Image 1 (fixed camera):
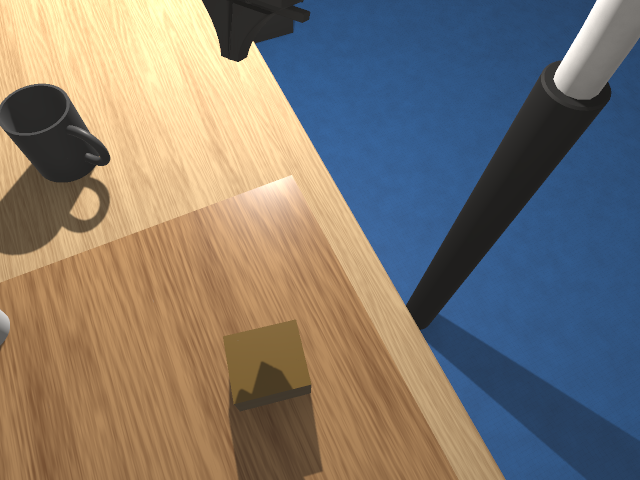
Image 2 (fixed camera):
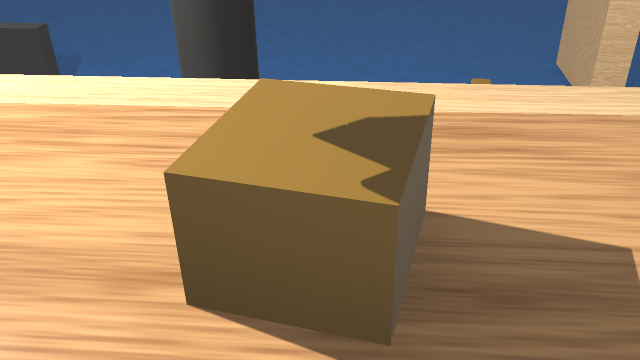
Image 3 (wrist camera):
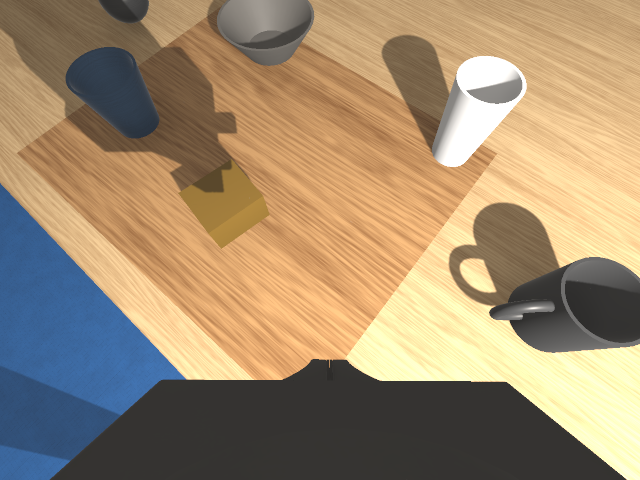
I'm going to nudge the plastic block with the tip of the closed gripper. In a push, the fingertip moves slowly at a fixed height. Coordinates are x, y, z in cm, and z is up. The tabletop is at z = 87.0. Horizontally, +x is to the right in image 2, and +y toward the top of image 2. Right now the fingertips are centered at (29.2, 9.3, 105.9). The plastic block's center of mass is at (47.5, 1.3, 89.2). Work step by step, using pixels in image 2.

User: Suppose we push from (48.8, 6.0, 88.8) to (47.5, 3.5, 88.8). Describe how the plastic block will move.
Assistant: Center of mass: (317, 194)
Path: (354, 134) to (317, 168)
Looking along the push, its line passes 1.0 cm right of the center of mass.
Pushing on the right turns it counterclockwise.
Answer: It slides, and turns counterclockwise by about 15° (seen from above).
